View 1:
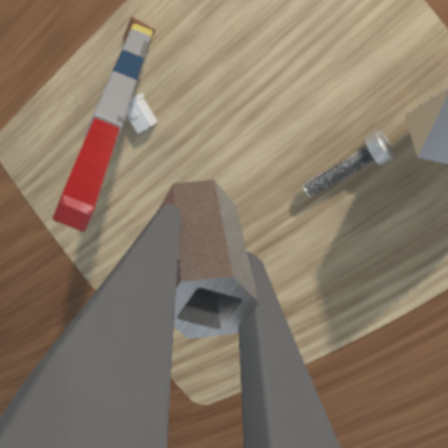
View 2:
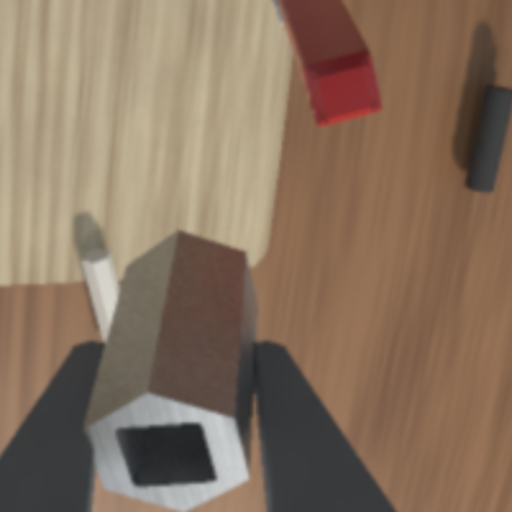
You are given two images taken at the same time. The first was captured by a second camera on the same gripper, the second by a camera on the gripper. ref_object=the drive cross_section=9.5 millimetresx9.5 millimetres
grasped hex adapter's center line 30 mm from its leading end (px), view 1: (207, 295)
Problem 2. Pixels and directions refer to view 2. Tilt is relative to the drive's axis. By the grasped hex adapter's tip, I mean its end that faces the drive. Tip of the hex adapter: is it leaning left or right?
Right.
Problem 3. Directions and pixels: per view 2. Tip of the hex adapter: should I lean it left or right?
Left.
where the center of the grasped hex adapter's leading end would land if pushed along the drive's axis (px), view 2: (192, 264)
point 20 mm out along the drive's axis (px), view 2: (371, 155)
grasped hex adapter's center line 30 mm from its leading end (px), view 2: (170, 432)
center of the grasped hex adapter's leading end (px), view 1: (195, 209)
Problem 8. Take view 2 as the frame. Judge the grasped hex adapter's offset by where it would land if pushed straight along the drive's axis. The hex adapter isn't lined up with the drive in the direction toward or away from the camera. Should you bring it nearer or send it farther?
Nearer
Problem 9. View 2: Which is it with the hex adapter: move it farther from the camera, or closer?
Move it closer to the camera, 22.5 mm.
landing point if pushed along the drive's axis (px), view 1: (196, 195)
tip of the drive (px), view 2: (345, 92)
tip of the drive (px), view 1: (71, 217)
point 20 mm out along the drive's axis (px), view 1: (54, 265)
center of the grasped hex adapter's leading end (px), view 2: (192, 286)
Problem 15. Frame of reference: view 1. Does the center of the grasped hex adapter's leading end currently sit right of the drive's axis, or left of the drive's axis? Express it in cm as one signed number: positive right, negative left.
3.00
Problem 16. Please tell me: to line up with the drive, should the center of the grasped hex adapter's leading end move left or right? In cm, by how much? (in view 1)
left, 3.00 cm
